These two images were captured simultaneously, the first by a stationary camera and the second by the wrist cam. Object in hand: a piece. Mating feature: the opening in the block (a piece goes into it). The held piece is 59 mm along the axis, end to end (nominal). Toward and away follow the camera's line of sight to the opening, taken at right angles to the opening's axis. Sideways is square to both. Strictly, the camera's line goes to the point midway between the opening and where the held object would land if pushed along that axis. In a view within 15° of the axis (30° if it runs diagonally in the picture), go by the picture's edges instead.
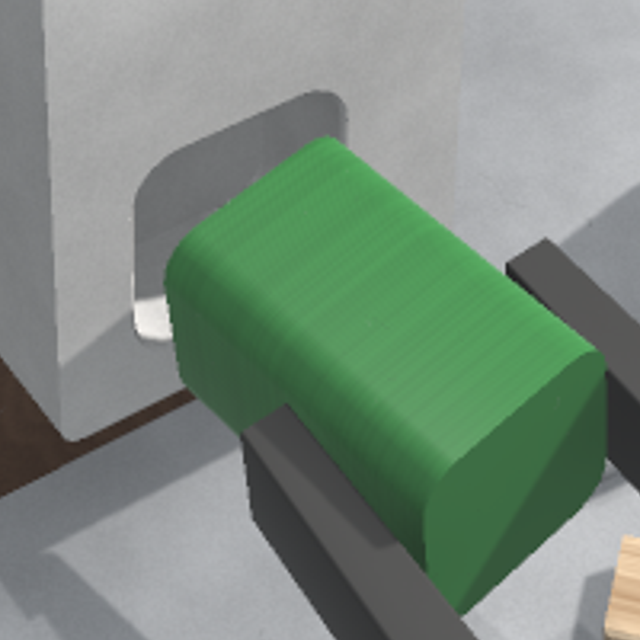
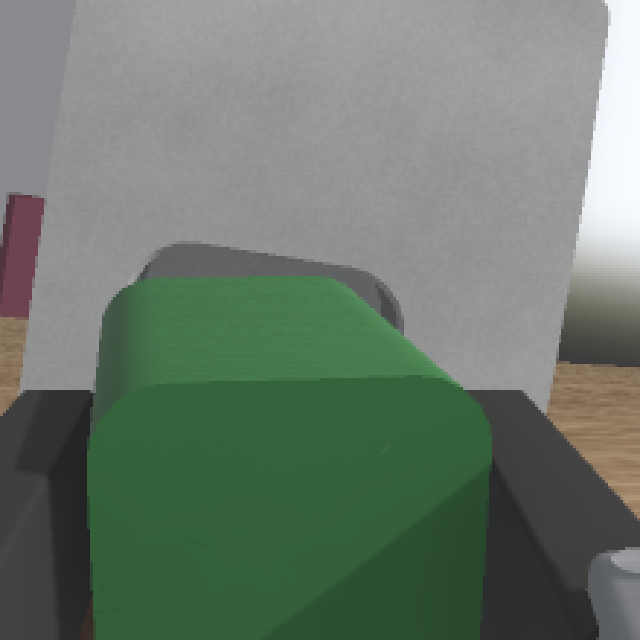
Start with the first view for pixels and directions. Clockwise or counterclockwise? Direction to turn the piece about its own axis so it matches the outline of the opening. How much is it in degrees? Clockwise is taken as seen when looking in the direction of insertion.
9 degrees clockwise
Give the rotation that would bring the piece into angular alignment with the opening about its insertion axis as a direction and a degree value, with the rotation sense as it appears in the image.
clockwise 9 deg
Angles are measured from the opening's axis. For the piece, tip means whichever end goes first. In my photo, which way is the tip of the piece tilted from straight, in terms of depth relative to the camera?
Toward the camera
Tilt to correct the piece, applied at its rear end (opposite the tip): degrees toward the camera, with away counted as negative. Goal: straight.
6°
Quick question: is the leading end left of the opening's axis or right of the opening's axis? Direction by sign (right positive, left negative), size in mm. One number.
-2.3
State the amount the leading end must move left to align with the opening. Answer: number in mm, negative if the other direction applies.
-2.3
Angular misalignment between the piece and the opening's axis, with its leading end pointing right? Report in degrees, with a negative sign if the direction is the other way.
-5
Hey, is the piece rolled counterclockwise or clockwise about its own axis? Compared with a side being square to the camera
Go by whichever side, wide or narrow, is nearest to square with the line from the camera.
Clockwise
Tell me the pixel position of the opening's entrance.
(242, 221)
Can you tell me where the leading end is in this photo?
(261, 262)
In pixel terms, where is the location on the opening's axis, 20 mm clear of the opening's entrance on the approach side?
(309, 292)
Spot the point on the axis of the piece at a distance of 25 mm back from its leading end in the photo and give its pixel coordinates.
(364, 352)
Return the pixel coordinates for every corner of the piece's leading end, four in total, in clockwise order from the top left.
(158, 253), (339, 119), (354, 270), (184, 404)
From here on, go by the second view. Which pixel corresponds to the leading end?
(235, 407)
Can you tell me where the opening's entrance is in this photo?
(252, 393)
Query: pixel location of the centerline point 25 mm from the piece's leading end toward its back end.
(253, 461)
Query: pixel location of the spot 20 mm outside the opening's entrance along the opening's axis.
(251, 422)
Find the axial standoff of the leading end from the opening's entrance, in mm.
9.6
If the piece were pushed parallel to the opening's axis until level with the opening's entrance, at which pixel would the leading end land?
(236, 394)
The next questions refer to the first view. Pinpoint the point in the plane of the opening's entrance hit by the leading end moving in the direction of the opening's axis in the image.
(230, 229)
